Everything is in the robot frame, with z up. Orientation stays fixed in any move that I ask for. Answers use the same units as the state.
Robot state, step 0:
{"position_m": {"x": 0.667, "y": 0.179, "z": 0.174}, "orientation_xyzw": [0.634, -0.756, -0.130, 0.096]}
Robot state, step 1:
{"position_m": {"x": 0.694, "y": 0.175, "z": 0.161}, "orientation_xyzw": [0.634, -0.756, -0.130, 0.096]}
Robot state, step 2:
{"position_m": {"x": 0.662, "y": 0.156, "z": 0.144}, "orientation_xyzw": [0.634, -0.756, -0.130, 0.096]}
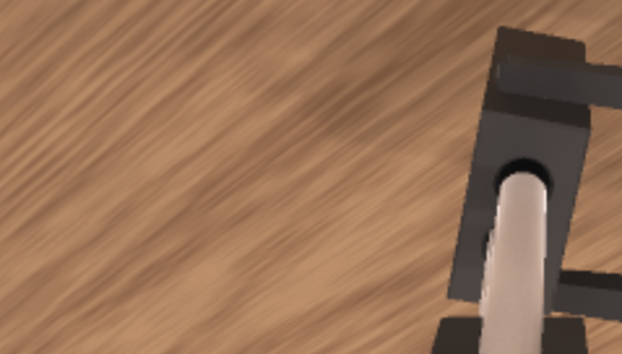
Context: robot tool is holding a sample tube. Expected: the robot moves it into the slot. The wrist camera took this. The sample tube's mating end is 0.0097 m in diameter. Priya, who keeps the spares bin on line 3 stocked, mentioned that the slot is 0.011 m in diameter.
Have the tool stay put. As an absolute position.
{"x": 0.662, "y": 0.156, "z": 0.144}
